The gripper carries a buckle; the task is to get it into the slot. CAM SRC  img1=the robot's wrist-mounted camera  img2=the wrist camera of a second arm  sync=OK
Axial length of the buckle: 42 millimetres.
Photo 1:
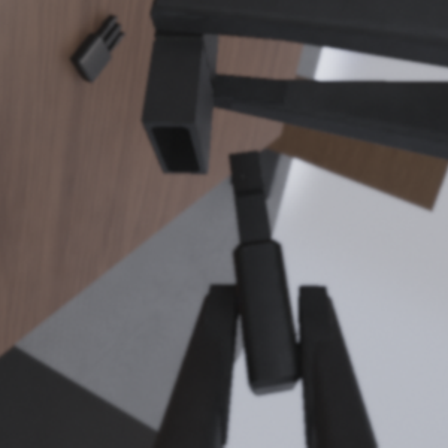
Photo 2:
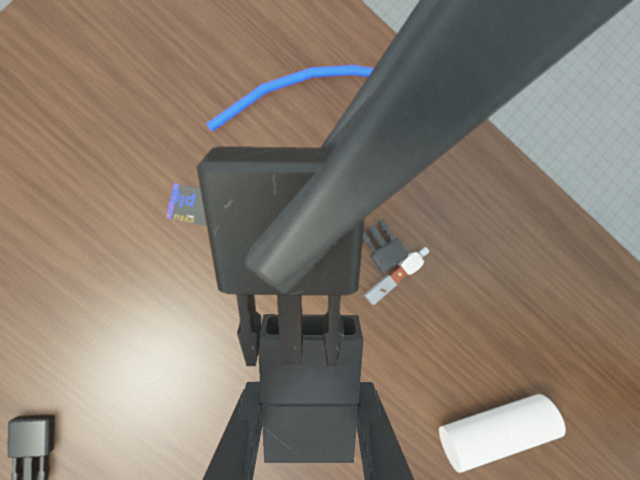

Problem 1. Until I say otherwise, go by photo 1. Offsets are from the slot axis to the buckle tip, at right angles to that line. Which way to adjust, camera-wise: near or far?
Near.
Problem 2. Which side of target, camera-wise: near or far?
Far.
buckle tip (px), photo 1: (244, 170)
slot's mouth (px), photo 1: (177, 151)
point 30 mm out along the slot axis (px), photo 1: (160, 301)
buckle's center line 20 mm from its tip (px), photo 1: (258, 265)
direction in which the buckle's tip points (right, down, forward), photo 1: [-0.15, -0.85, 0.51]
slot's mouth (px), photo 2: (310, 325)
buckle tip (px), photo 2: (292, 354)
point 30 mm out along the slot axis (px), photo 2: (312, 205)
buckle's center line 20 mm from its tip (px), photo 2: (289, 275)
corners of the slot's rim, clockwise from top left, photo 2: (268, 316), (353, 317), (356, 335), (264, 334)
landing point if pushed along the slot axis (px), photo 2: (292, 365)
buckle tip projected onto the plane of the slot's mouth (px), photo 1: (245, 159)
